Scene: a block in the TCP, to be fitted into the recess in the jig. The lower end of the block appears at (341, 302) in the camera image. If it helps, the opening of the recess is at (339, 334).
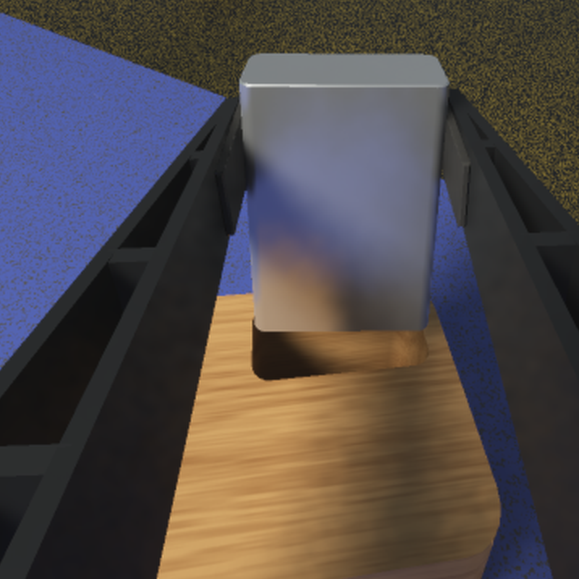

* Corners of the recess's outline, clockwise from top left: (252, 308), (411, 294), (433, 363), (251, 382)
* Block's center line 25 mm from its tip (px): (342, 231)
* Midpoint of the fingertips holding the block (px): (343, 121)
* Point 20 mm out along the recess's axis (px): (342, 286)
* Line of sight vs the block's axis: 44 degrees
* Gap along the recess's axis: 13.8 mm
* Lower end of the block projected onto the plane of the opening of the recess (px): (339, 335)
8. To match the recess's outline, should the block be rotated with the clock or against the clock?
against
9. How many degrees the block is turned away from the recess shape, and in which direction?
8° clockwise
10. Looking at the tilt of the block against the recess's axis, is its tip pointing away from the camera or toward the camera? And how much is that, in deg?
Toward, 4 degrees
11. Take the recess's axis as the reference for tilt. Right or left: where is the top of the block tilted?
left
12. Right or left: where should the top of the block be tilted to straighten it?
right
